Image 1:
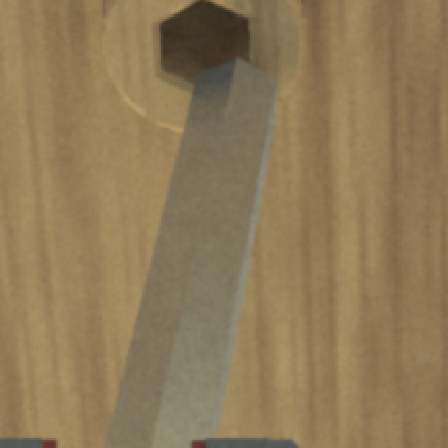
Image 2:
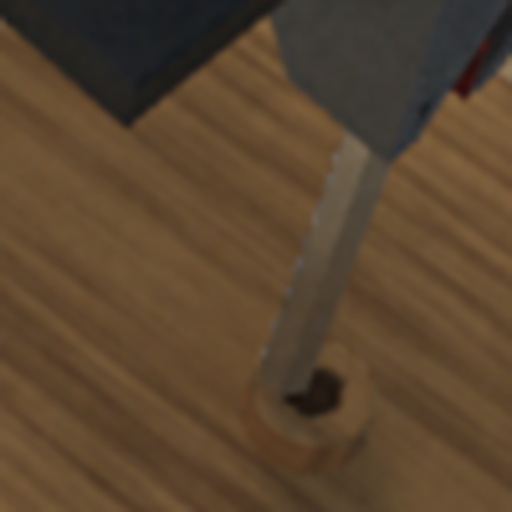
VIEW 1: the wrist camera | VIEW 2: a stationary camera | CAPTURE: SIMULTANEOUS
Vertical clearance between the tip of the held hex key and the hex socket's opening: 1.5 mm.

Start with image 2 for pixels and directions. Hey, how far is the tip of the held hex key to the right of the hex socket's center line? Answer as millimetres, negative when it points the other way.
-3.1

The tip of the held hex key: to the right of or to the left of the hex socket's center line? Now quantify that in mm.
left, 3.1 mm

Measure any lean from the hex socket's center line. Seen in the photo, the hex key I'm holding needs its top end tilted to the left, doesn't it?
Yes

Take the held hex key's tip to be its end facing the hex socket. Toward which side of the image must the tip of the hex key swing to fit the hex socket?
Right

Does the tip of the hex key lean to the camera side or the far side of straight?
It leans to the camera side, by 8°.

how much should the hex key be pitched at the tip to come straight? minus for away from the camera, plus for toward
-8°

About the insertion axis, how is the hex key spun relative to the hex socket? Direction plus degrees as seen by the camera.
CW 4°

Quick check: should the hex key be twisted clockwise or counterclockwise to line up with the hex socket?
counterclockwise
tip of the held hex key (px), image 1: (237, 95)
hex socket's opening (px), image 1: (205, 47)
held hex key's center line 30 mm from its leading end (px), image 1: (175, 382)
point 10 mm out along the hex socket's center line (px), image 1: (209, 125)
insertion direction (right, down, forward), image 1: [-0.02, -0.49, 0.87]
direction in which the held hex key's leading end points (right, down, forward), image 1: [0.12, -0.51, 0.85]
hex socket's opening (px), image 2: (313, 388)
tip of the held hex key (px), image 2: (283, 375)
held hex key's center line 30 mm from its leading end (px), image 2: (358, 174)
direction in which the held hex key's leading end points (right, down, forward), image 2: [-0.14, 0.70, 0.70]
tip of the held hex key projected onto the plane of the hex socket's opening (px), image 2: (281, 383)
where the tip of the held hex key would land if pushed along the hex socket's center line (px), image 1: (236, 84)
